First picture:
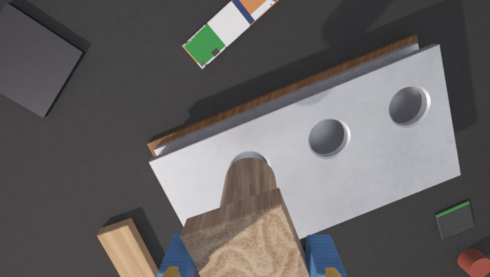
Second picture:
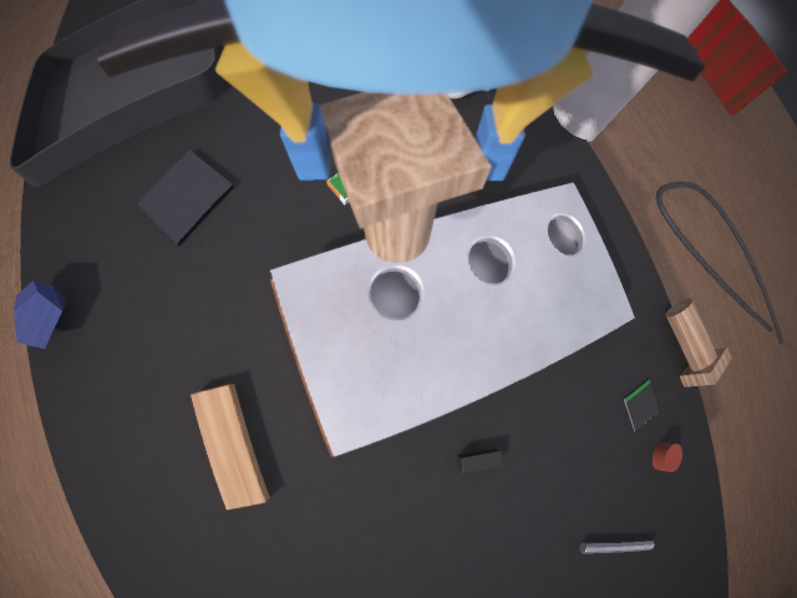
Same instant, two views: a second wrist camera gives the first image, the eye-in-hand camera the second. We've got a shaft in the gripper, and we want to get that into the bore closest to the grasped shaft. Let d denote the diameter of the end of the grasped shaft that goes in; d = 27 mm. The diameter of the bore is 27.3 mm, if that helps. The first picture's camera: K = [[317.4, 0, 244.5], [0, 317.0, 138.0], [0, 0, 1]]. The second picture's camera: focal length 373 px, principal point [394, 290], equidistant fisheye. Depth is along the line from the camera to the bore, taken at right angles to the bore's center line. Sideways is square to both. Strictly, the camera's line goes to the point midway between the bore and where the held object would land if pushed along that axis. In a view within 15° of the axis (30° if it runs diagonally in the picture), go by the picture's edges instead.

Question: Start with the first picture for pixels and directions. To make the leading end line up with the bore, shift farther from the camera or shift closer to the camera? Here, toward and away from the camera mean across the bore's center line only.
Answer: Farther
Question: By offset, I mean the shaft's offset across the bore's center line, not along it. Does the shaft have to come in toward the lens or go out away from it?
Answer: out
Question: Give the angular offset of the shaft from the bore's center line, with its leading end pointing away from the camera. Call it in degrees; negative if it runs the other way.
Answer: 2.7
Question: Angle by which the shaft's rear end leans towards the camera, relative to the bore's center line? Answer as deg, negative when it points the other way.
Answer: 2.7
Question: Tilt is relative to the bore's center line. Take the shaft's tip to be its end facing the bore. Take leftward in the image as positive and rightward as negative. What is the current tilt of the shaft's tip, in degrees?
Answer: -7.0°
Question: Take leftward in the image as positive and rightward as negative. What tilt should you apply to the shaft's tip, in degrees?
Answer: 7.0°
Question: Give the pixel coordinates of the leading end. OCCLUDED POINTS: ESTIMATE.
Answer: [250, 181]
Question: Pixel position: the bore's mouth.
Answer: [249, 171]
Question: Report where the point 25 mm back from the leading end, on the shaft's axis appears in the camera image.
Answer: [250, 204]
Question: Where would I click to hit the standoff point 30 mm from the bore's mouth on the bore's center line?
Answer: [256, 191]
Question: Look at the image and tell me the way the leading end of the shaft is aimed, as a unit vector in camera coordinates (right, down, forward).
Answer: [0.02, -0.30, 0.95]
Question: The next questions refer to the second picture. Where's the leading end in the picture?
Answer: [397, 232]
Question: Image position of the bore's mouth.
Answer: [396, 292]
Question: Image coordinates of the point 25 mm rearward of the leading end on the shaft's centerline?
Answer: [398, 204]
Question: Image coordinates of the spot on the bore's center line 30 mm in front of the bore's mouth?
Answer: [405, 276]
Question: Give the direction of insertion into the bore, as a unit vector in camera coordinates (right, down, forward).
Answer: [-0.13, 0.24, 0.96]
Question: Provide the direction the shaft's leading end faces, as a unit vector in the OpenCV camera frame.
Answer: [0.00, 0.26, 0.97]
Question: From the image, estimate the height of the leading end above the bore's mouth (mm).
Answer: 45.0
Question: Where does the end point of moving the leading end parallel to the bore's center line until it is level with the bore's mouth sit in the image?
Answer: [386, 265]
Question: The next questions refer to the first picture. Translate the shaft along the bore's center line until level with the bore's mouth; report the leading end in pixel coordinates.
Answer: [241, 151]
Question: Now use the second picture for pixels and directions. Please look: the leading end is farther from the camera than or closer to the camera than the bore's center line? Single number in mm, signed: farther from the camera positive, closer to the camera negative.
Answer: 11.1
